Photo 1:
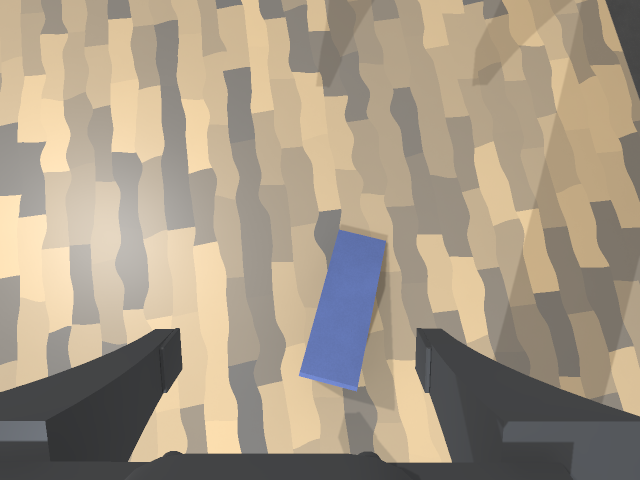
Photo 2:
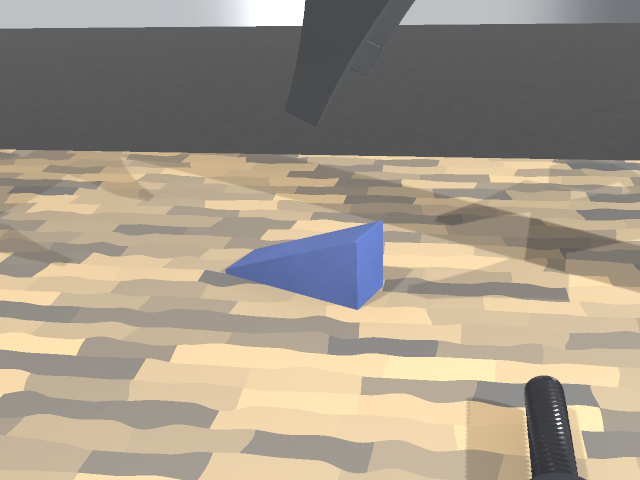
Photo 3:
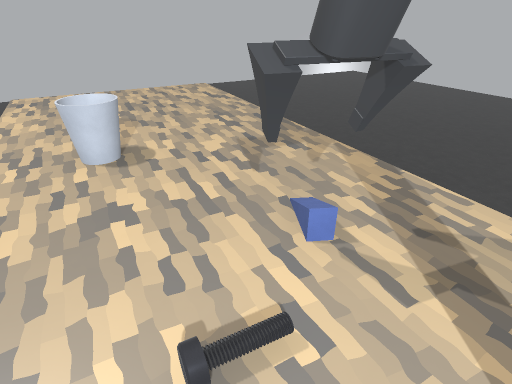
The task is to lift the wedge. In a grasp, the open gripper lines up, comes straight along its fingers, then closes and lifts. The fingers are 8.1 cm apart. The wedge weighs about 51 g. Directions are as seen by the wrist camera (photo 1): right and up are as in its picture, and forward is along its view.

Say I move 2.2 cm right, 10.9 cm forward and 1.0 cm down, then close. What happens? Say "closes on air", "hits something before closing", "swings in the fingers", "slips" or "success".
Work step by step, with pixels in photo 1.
Open fingertips: (274, 322) and (415, 322)
Their height above the table: 0.8 cm
Way in: clear.
The fingers overlap it by 3.6 cm from their tips.
Width at the pads: 3.4 cm
Once gripped, the pads press on it head-on.
Weight: about 51 g
Center of mass: (341, 324)
The pads can hold that.
Answer: success
